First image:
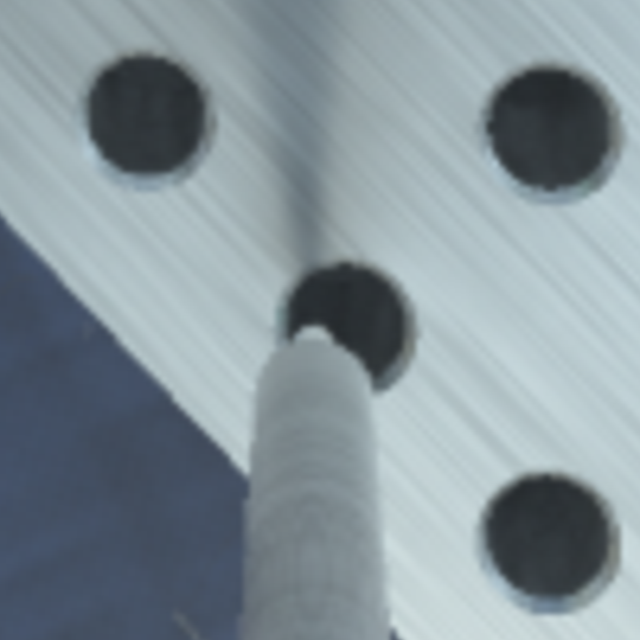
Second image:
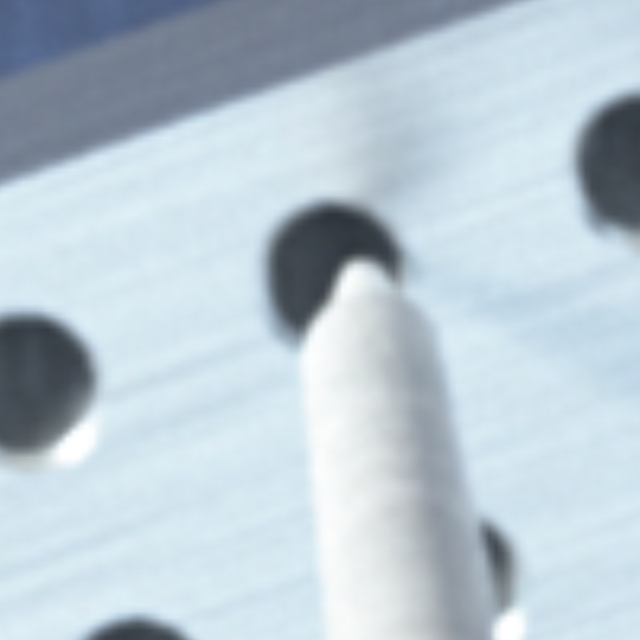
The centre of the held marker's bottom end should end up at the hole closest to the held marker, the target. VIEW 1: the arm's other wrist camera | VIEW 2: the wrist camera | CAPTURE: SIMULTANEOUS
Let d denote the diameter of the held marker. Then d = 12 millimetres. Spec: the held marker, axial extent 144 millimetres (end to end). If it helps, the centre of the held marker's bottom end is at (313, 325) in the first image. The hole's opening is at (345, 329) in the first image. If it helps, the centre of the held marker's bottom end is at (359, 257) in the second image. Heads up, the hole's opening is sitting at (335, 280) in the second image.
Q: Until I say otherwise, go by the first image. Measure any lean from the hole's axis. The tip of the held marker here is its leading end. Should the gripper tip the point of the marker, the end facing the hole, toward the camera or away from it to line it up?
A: Toward the camera
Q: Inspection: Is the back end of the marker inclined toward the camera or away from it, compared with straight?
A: The back end is inclined 3° toward the camera.
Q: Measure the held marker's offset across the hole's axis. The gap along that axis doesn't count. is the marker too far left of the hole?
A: yes
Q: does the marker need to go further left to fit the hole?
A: no
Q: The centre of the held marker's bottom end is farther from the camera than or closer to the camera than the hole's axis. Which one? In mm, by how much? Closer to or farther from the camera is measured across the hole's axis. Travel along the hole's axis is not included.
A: closer, 1.1 mm
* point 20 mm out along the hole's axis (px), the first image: (352, 419)
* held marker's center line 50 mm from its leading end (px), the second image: (403, 554)
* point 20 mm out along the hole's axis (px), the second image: (333, 384)
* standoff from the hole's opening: 1.3 mm
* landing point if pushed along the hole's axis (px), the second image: (359, 251)
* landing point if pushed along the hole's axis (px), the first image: (313, 320)
